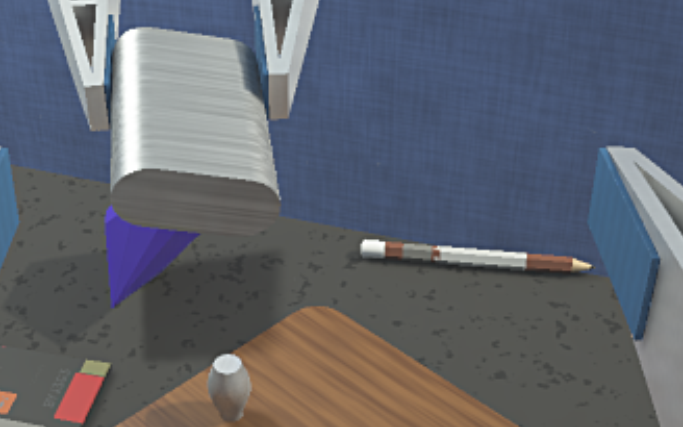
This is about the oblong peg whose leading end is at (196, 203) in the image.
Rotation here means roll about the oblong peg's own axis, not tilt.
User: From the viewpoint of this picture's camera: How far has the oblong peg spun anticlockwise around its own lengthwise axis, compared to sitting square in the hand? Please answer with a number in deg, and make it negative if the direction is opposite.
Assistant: -15
